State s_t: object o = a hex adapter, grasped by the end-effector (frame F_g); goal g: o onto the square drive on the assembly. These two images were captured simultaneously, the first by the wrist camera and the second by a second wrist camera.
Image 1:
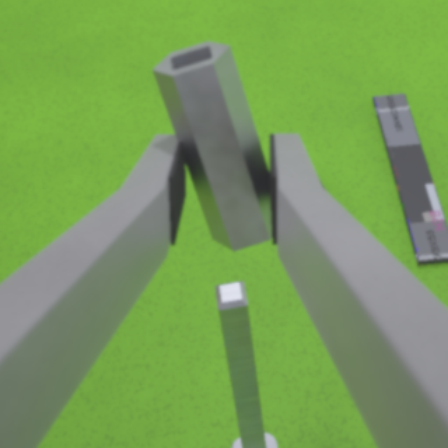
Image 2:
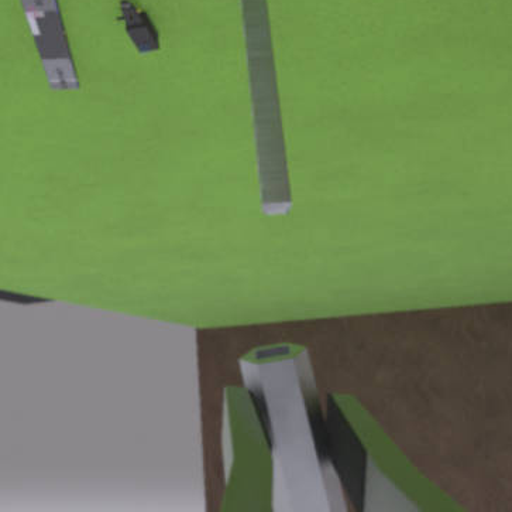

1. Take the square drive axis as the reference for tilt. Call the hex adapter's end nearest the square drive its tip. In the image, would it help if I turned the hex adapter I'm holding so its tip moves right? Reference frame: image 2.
Yes
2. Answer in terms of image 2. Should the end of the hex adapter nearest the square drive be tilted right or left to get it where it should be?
right
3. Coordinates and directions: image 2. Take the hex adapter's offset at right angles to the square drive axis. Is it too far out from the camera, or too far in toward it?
Too far in toward the camera, 9.8 mm.
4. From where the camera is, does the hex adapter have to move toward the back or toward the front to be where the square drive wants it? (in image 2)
back
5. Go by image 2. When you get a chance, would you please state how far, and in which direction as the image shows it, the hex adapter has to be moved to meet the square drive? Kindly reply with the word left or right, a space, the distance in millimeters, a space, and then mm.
right 4.0 mm
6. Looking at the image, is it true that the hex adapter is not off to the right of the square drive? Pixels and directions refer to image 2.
Yes
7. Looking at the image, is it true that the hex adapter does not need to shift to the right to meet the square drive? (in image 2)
No
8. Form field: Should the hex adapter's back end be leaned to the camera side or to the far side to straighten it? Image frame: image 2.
The back end should be leaned 19° to the camera side.
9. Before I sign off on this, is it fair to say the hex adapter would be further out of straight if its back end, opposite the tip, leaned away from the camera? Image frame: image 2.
Yes
